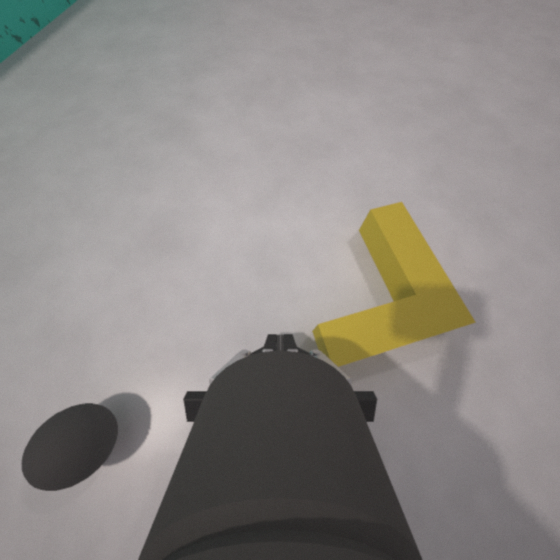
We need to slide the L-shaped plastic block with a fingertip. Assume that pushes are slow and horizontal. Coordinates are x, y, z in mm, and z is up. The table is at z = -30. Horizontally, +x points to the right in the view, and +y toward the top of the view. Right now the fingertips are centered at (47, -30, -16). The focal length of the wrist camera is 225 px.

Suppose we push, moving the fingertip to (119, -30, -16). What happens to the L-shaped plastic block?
It slides, and turns counterclockwise by about 30° (seen from above).

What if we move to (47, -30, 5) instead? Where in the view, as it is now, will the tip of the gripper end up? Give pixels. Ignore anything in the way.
(280, 336)

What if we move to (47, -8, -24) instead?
(280, 313)
